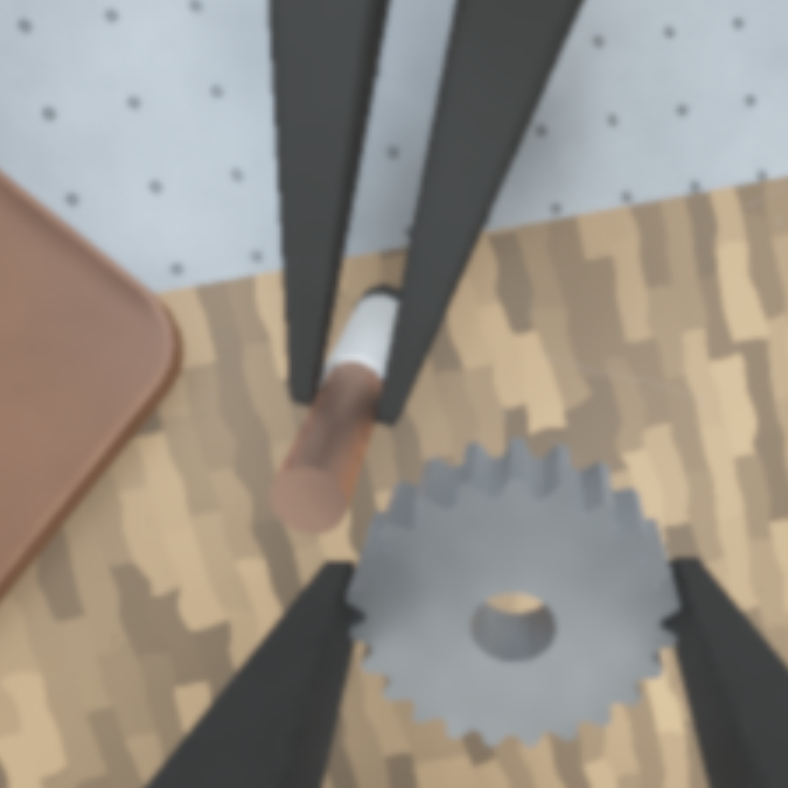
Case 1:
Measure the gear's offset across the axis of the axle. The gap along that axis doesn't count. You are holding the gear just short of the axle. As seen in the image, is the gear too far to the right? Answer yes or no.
Yes

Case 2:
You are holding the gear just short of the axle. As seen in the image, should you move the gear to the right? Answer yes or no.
No

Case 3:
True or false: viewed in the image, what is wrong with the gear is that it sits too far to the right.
True
